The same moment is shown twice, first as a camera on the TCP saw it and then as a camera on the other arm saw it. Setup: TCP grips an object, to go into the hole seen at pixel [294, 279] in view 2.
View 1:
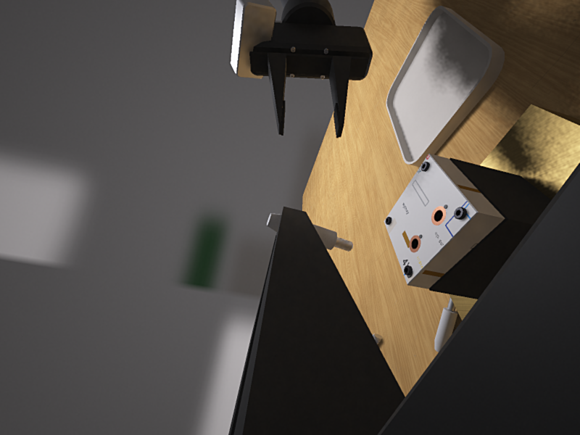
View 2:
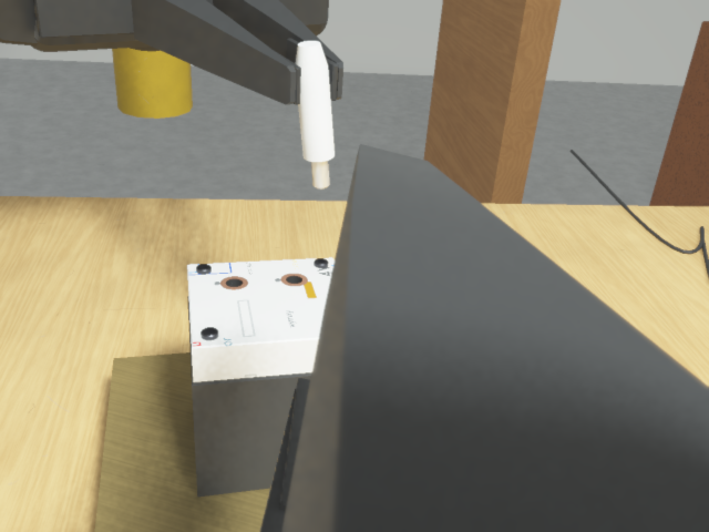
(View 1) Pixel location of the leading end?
(351, 246)
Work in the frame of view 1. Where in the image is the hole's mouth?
(414, 243)
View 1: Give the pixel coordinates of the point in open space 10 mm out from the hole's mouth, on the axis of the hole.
(397, 240)
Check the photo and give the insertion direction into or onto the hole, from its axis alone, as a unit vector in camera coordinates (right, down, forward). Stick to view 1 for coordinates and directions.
[0.97, 0.20, 0.12]
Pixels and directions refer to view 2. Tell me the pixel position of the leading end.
(321, 186)
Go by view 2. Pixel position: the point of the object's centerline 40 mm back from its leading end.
(311, 65)
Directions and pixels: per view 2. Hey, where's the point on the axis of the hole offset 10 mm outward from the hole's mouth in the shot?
(295, 254)
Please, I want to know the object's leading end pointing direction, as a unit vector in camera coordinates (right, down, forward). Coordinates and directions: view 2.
[0.05, 0.85, 0.53]
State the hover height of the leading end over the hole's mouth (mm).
33 mm
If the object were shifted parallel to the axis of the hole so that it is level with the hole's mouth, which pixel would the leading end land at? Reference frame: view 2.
(317, 274)
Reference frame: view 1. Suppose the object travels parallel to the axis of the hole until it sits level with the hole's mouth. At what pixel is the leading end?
(407, 258)
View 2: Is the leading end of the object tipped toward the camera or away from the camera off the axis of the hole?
Away
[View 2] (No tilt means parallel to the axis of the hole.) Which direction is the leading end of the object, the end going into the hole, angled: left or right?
right
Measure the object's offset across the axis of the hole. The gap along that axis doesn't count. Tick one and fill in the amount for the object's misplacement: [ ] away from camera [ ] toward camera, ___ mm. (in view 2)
Away from camera, 5 mm
